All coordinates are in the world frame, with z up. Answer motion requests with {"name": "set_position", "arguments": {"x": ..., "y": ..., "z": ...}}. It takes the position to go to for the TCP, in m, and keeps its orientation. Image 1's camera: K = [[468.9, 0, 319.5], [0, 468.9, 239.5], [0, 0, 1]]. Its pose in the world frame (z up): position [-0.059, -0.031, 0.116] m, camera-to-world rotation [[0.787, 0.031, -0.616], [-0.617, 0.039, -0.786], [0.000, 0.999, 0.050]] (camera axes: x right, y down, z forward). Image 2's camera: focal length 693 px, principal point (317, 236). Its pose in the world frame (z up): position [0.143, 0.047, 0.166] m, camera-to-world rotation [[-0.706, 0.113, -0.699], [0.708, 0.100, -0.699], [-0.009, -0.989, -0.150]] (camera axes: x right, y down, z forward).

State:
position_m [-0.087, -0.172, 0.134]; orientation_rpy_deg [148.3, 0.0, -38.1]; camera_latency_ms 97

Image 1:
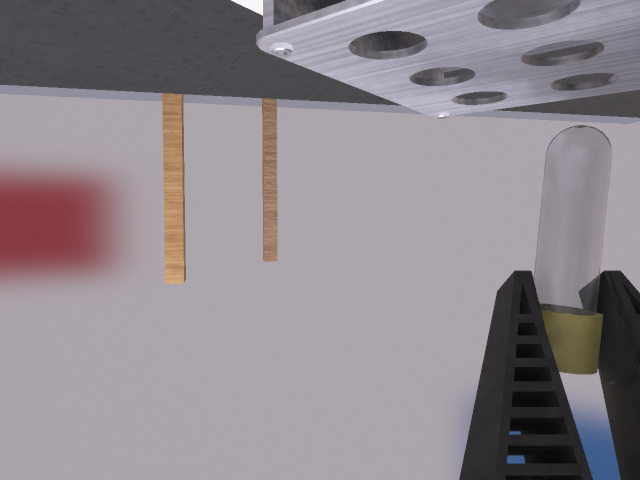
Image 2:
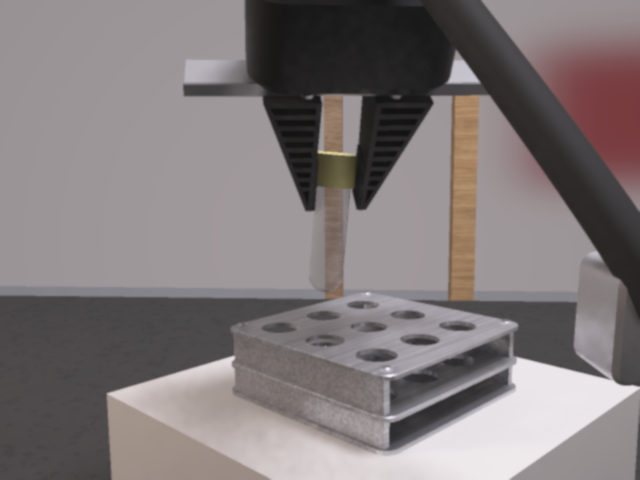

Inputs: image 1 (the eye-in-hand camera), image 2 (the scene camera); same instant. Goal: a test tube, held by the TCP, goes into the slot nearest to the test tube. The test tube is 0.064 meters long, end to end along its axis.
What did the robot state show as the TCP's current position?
[-0.087, -0.172, 0.134]
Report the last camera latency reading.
97 ms
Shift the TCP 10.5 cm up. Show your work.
Now at [-0.087, -0.172, 0.134]
Move by [0.000, 0.000, 0.105]
x: -0.087 + 0.000 = -0.087
y: -0.172 + 0.000 = -0.172
z: 0.134 + 0.105 = 0.239
Final answer: {"name": "set_position", "arguments": {"x": -0.087, "y": -0.172, "z": 0.239}}
